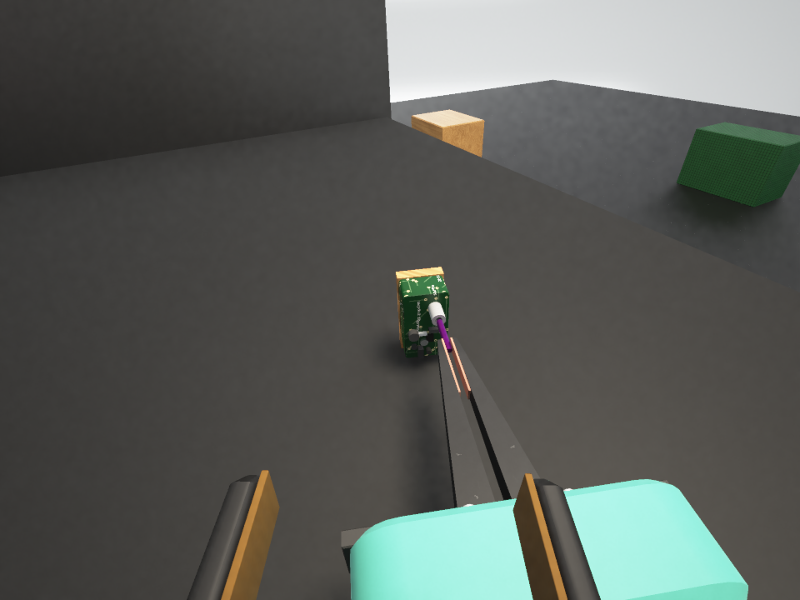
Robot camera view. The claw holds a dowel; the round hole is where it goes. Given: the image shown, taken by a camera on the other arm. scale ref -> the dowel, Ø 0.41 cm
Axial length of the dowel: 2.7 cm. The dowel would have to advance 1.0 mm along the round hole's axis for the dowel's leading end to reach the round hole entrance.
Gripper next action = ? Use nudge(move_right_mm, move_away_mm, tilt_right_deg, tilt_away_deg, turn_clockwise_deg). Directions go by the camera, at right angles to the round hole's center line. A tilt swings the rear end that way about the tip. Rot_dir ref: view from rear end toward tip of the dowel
nudge(0.0, 0.0, 0, 0, 0)

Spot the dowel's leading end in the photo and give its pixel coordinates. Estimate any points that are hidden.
(439,321)

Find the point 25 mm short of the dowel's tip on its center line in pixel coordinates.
(448,348)

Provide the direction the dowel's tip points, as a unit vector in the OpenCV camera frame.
[-0.13, -0.58, 0.80]

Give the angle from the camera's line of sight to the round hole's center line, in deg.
41°

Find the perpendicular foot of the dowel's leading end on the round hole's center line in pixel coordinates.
(439,321)

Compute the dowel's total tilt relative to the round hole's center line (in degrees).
0°
